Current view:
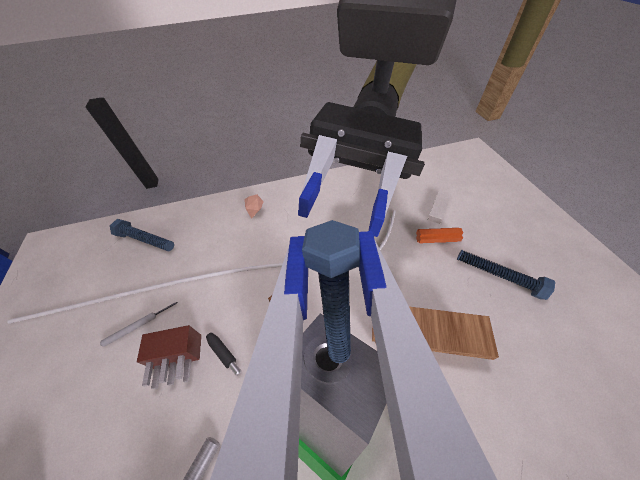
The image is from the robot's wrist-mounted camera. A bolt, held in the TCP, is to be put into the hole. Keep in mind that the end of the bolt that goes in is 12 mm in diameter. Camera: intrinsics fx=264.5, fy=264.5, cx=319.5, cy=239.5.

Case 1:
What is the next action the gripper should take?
Tilt the bolt's rear end 11° right and 5° to the far side, pivoting on its leading end. Move the bolt 4.8 mm left. Then slide it straight in.
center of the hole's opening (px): [328, 357]
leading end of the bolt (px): [339, 352]
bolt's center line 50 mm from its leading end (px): [334, 290]
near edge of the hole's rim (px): [324, 368]
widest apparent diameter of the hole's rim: 25 px
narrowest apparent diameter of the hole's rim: 23 px
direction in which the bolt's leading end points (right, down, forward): [0.08, 0.77, 0.63]
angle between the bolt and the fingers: 90°
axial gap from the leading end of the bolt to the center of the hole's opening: 8.1 mm
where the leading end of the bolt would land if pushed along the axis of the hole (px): [336, 360]
